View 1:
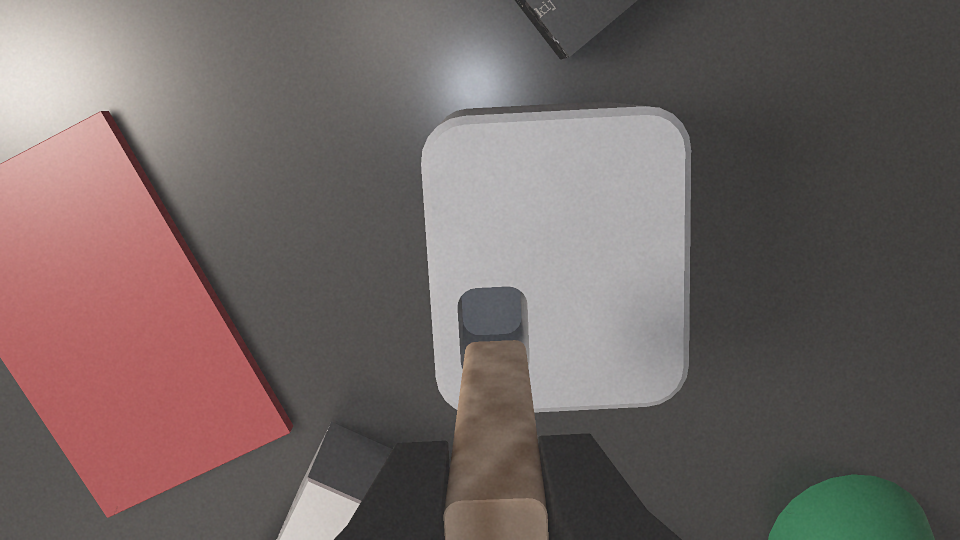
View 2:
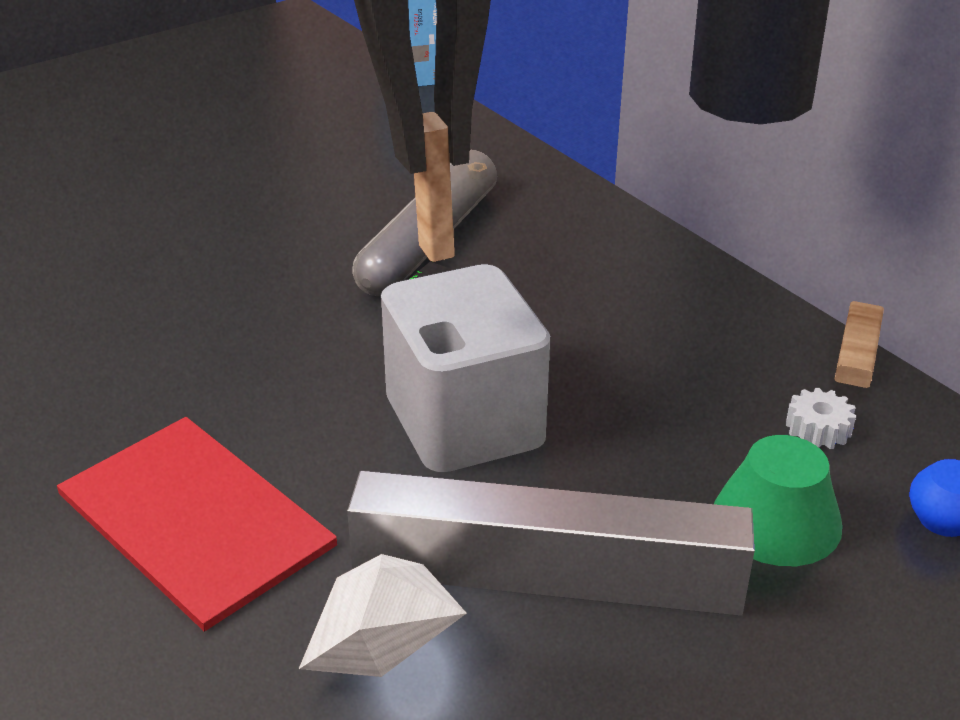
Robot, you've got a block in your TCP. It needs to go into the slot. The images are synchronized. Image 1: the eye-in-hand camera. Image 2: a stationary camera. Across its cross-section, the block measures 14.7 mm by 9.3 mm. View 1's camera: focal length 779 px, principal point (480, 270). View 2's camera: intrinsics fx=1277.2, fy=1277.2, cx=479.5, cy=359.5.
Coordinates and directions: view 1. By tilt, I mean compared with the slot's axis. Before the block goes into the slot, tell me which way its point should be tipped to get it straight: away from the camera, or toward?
Toward
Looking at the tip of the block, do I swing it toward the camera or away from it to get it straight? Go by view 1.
Toward
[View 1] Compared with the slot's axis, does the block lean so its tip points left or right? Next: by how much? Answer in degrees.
right, 1.3°
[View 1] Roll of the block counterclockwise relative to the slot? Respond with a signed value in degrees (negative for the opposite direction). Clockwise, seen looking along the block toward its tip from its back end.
0.0
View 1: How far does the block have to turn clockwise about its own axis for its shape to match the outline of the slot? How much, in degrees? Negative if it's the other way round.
0.0
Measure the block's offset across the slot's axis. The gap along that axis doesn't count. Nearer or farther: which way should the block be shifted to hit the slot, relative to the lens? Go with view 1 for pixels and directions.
Farther
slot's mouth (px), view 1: (493, 333)
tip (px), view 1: (497, 386)
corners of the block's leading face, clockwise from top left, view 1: (464, 342), (525, 339), (529, 430), (469, 433)
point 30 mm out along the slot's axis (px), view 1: (498, 390)
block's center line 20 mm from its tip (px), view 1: (497, 439)
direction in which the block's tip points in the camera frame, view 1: [0.02, -0.19, 0.98]
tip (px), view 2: (436, 250)
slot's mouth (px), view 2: (441, 337)
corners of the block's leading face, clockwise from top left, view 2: (417, 243), (441, 237), (456, 256), (431, 262)
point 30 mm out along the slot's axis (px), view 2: (440, 270)
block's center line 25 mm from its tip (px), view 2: (432, 188)
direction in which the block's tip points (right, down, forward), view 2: [0.03, 0.81, 0.58]
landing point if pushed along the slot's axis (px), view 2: (438, 332)
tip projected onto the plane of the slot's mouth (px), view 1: (492, 317)
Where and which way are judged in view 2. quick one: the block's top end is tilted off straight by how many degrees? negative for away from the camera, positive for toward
-1.6°
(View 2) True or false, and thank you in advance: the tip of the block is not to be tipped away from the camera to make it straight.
False
